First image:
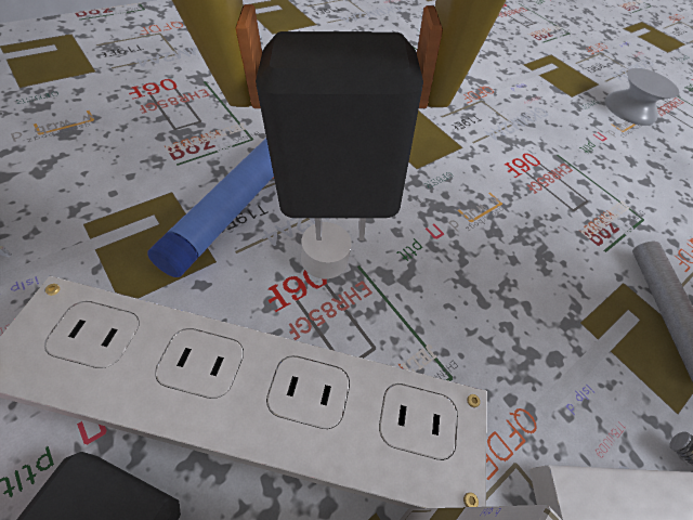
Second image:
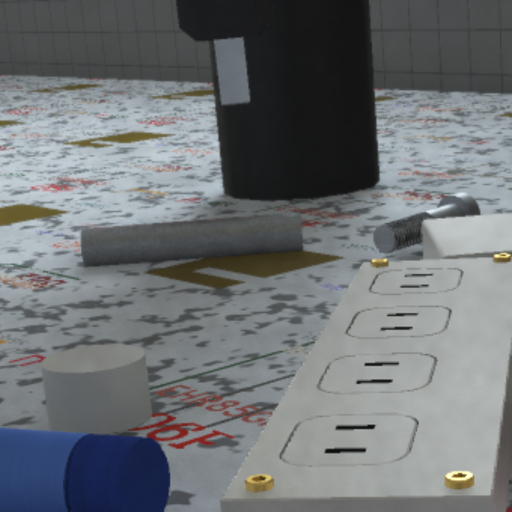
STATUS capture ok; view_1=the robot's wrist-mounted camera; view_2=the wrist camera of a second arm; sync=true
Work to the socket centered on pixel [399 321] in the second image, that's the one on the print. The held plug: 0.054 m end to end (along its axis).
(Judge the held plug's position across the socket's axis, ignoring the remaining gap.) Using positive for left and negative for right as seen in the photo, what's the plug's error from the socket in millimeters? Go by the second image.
+33 mm

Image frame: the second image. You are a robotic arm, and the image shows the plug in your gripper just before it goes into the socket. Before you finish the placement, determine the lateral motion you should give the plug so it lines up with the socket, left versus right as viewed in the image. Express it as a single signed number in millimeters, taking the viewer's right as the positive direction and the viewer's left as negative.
+33 mm

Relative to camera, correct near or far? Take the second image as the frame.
Near

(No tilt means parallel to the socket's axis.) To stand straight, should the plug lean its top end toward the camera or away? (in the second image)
away
